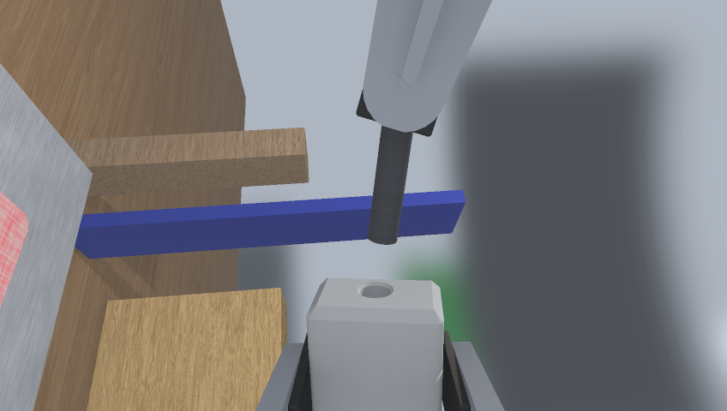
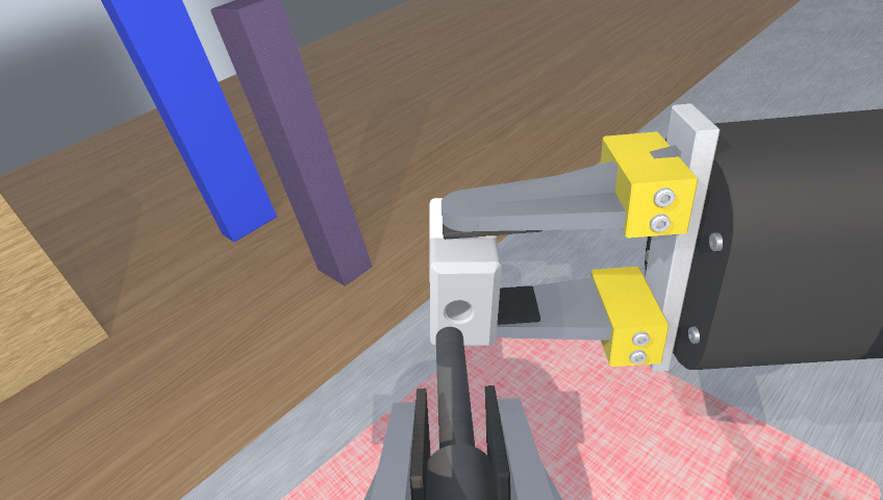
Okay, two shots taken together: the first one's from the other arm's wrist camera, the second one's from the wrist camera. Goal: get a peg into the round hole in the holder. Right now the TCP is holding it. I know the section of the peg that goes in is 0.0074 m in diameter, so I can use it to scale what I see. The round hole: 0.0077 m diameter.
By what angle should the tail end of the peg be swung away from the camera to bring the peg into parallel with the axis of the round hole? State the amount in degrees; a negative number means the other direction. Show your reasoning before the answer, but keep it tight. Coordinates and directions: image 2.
If it were straight, the peg would be seen about 44° from end-on
It's seen about 36° from end-on
Its tail end leans 44 - 36 = 8° towards the camera, so its tip points away from the camera
=> 8
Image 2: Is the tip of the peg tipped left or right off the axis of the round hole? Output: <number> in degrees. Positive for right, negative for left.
-1
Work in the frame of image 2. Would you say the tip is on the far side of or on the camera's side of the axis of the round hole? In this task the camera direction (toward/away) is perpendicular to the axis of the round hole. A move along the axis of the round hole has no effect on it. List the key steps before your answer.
Image 2: tip at (449, 338), round hole at (459, 312)
Image 1: tip at (382, 238), round hole at (375, 289)
Let g be the gap along the axis, d the offset away from image 2's camera, and s the offset to the right in image 2
s ≈ -3.0 mm
In image 2 it looks 6.7 mm out along the axis: 0.66 g + 0.75 d + 0.01 s = 6.7
In image 1 it looks 12.4 mm out along the axis: 0.9 g + 0.01 d - 0.44 s = 12.4
Solving: g = 12.3 mm, d = -1.9 mm
=> Camera's side
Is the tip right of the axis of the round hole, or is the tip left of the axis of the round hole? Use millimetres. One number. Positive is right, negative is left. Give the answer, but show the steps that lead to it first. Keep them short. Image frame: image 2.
Tip at (449, 338), round hole at (459, 312)
Gap along the axis ≈ 12.4 mm
Pushed straight in, it lands at (448, 307)
Its miss has a component of 10.5 px left
Scale that way ≈ 3.46 px/mm
Offset = 10.5 / 3.46 = 3.0 mm
=> -3.0
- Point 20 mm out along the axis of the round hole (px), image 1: (373, 213)
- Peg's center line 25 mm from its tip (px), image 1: (395, 139)
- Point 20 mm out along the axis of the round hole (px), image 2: (462, 363)
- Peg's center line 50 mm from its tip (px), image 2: (460, 494)
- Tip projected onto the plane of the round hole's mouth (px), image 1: (382, 284)
